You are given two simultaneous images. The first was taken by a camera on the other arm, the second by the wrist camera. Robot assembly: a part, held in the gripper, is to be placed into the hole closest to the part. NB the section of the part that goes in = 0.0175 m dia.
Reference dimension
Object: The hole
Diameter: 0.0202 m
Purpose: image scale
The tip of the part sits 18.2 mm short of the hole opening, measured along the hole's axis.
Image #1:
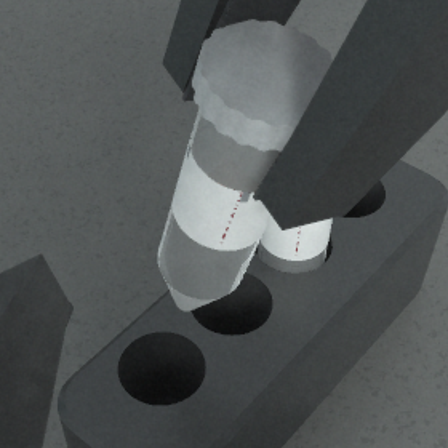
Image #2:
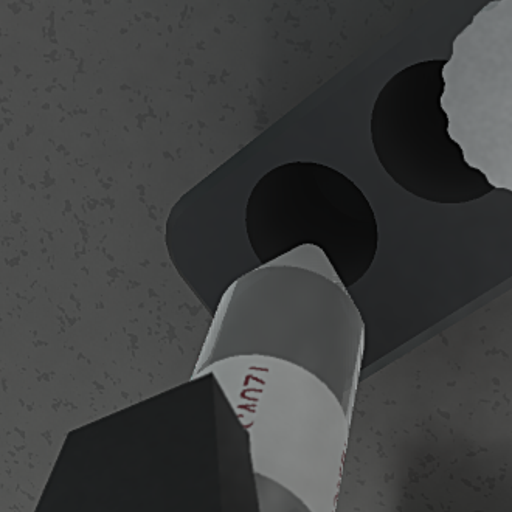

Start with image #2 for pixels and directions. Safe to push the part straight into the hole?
Not yet. Tilt the part's back end 11 degrees left and 8 degrees up in the image, pivoting on its tip. Move the part 6.2 mm left and 3.8 mm down in the image. Then guide it straight in.
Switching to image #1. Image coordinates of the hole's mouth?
(161, 367)
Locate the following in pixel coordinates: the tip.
(185, 302)
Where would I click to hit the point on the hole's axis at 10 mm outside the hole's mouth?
(160, 342)
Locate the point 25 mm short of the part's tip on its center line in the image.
(211, 235)
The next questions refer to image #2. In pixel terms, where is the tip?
(309, 258)
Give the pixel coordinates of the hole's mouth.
(310, 228)
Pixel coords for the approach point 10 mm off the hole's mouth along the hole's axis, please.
(285, 254)
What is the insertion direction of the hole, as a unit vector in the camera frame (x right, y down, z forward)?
[0.40, -0.25, 0.88]
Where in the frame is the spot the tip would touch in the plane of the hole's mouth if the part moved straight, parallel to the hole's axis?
(352, 210)
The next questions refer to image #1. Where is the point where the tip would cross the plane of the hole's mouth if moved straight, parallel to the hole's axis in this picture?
(186, 351)
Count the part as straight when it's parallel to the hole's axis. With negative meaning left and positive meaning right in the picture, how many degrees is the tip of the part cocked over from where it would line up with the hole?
-11°
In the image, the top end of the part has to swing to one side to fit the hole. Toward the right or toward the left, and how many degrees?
Toward the left, 11°
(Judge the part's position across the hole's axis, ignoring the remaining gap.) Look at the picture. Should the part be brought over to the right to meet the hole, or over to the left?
left
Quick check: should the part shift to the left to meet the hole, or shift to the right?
It should shift to the left.
